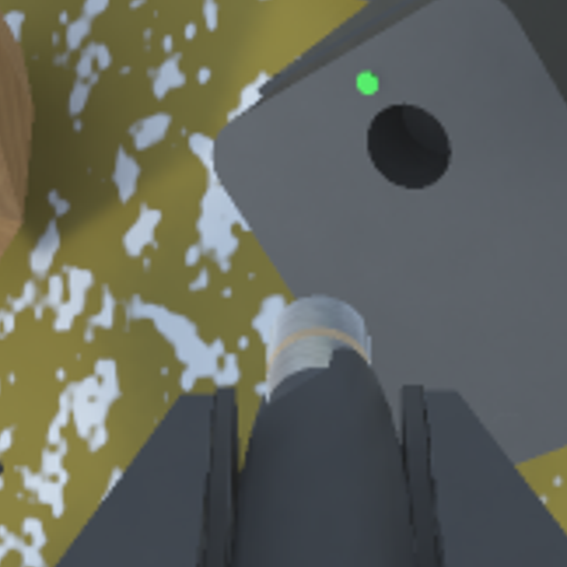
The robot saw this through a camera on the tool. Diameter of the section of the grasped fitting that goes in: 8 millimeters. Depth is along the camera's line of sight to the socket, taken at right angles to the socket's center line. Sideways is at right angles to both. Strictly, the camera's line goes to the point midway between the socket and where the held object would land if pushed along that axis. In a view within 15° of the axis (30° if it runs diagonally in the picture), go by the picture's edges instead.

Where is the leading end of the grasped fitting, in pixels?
(318, 338)
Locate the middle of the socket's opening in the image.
(408, 147)
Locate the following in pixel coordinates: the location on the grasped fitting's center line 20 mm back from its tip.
(320, 473)
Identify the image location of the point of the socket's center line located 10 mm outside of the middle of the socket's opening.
(366, 188)
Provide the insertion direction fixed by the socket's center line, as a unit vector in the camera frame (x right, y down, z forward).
[0.40, -0.47, 0.78]
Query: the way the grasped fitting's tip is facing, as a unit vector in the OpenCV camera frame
[-0.01, -0.49, 0.87]
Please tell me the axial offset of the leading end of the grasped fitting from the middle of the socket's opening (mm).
27
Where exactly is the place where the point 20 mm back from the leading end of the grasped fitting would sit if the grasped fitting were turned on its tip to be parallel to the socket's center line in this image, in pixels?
(203, 466)
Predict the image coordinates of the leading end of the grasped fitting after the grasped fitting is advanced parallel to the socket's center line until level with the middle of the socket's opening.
(434, 208)
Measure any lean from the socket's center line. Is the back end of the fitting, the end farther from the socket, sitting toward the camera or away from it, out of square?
Toward the camera
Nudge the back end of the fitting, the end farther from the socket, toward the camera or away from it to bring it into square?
Away from it
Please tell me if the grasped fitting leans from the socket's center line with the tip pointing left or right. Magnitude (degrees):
17.8° left
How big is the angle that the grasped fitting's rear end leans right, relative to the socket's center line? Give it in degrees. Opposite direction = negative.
17.8
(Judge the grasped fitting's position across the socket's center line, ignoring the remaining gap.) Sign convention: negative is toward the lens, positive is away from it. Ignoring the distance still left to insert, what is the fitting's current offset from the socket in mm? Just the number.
3
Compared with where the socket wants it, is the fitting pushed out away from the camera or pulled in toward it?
Pushed out
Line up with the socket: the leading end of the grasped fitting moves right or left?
left
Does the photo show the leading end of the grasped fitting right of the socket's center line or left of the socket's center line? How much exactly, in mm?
6 mm right
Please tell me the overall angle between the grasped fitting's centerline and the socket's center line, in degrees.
24.2
